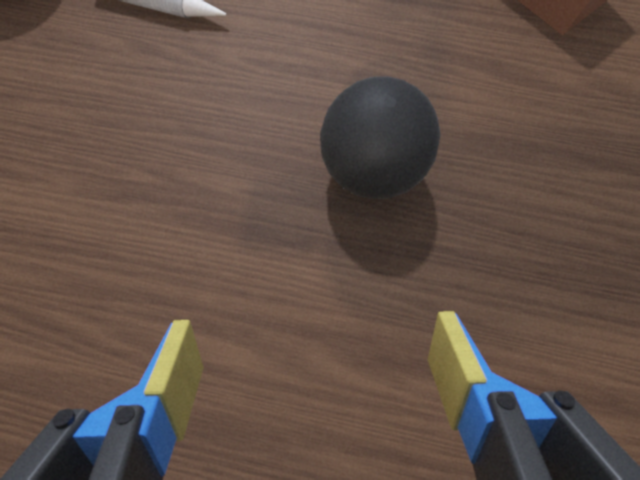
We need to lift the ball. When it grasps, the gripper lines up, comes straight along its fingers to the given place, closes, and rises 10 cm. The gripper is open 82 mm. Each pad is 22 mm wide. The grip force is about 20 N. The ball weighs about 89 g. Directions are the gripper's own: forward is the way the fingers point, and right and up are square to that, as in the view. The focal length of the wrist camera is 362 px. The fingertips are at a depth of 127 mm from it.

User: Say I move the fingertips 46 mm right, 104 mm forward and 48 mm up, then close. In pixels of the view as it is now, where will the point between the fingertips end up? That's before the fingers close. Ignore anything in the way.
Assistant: [398, 119]

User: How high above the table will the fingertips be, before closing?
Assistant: 49 mm

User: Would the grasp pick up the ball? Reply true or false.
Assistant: true
